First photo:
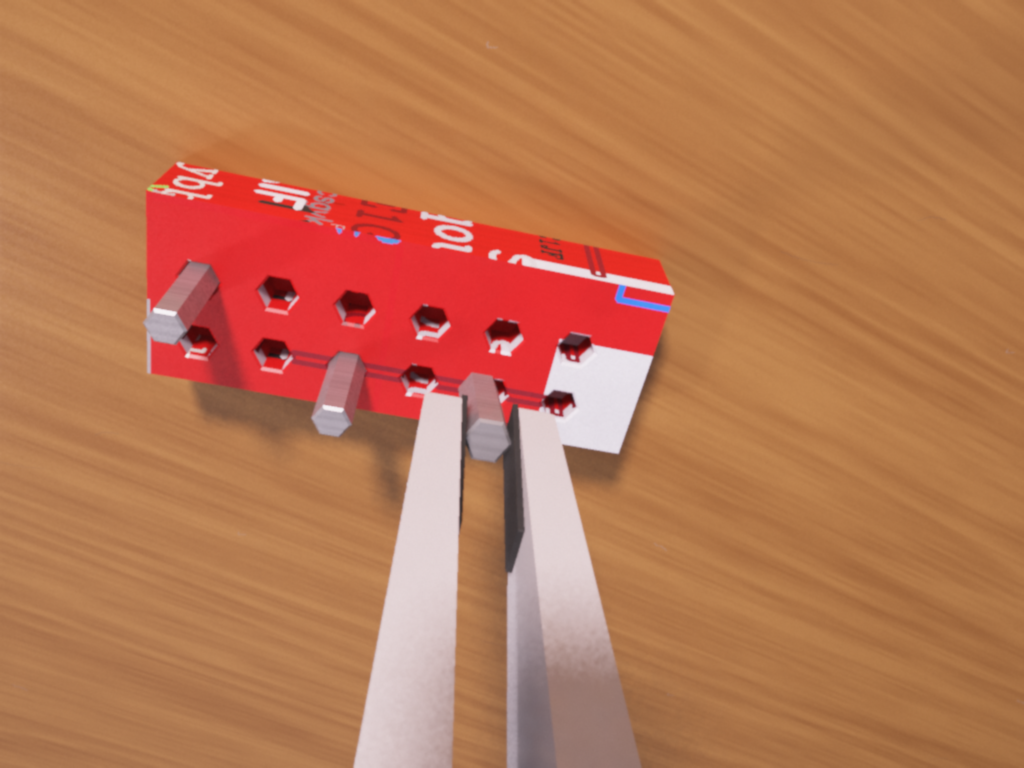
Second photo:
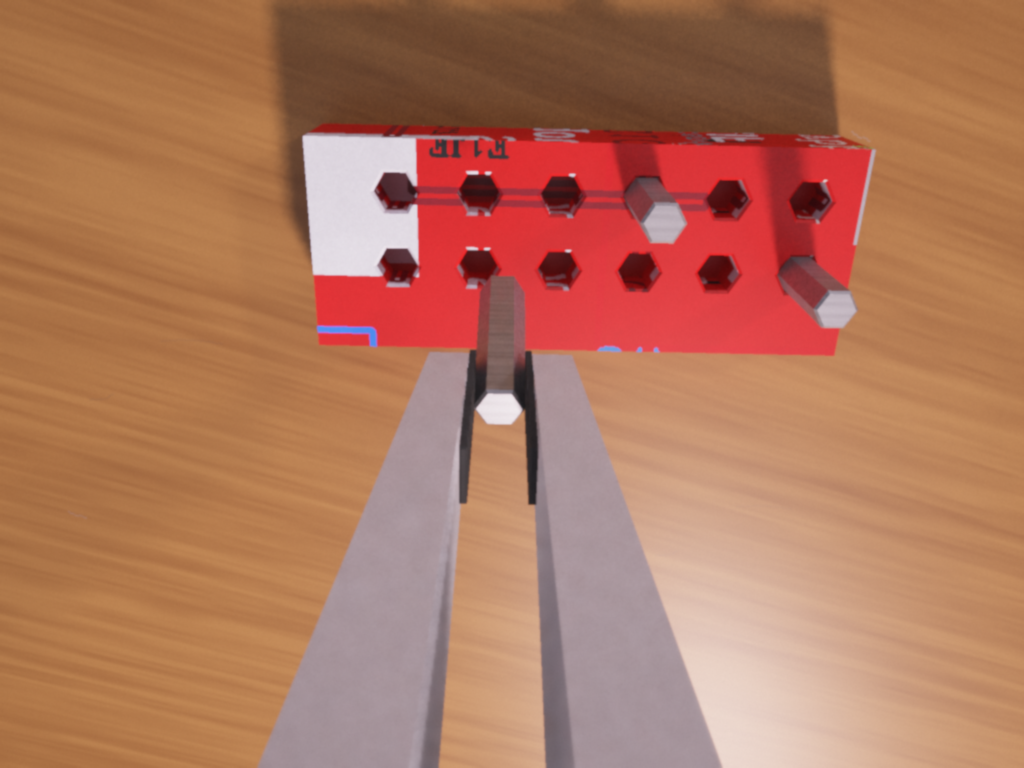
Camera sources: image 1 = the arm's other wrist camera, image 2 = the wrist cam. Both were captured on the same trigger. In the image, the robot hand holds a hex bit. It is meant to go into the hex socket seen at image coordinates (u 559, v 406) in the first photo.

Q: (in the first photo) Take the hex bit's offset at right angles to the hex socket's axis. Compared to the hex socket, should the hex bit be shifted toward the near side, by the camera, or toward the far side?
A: Toward the far side, 20.0 mm.
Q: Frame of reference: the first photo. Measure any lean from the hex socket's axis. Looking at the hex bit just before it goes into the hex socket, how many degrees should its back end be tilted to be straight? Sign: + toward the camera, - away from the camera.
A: -16°
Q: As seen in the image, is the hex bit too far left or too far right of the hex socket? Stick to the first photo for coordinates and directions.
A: Too far left
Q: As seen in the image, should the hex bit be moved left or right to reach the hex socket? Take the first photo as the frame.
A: Right
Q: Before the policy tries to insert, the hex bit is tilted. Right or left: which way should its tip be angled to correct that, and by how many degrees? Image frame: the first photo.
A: Right, 5 degrees
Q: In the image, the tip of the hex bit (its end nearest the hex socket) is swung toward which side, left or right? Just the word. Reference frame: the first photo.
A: left
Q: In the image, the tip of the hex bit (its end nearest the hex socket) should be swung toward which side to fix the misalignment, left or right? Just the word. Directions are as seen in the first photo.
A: right
